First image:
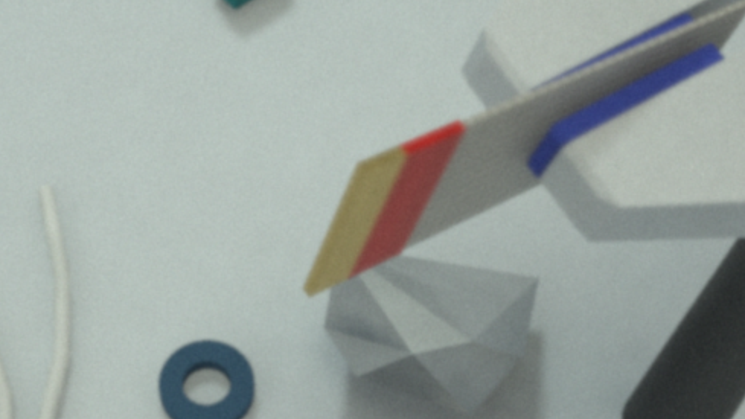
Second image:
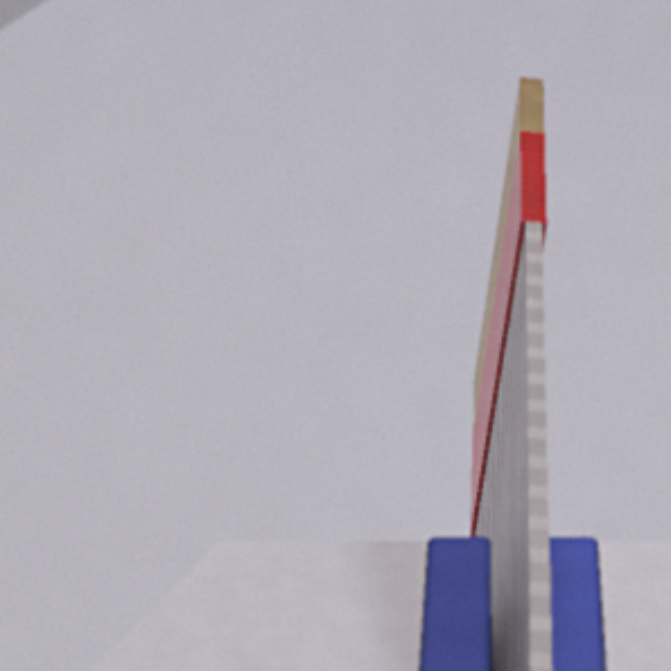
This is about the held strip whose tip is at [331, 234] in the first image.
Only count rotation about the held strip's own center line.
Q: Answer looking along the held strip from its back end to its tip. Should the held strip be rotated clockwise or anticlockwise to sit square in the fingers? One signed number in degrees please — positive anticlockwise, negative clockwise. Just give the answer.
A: +7.2
